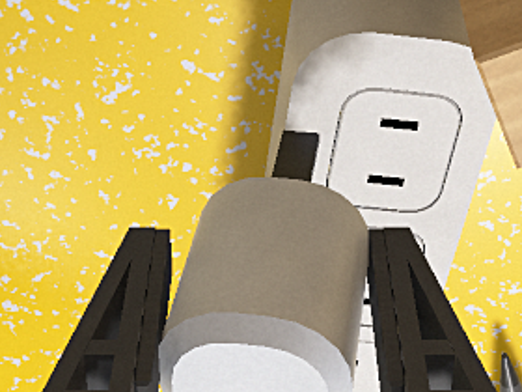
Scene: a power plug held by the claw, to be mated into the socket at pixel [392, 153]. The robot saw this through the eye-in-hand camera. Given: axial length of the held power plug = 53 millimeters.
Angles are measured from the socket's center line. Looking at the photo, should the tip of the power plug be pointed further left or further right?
It should be pointed further left.
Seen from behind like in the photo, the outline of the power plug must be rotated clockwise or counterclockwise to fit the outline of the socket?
clockwise
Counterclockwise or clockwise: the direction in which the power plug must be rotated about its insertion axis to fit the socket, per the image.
clockwise
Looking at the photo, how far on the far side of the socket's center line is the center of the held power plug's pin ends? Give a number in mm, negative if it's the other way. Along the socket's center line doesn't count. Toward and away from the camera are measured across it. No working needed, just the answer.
-4.8
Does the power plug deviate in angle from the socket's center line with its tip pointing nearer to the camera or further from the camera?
Further
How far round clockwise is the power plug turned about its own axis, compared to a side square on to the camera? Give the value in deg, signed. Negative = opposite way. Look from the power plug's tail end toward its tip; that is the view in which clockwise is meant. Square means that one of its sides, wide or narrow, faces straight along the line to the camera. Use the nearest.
-9
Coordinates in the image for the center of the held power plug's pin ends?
(301, 164)
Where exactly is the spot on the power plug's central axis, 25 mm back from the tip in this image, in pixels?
(280, 259)
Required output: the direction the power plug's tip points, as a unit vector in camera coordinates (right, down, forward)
[0.15, -0.61, 0.78]
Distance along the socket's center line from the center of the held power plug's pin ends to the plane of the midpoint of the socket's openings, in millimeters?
7.6 mm
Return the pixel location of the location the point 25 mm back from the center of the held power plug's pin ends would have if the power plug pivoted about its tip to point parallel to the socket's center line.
(303, 262)
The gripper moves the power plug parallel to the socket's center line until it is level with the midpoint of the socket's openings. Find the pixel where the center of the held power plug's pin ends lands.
(300, 138)
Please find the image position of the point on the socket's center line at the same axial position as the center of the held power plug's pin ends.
(395, 179)
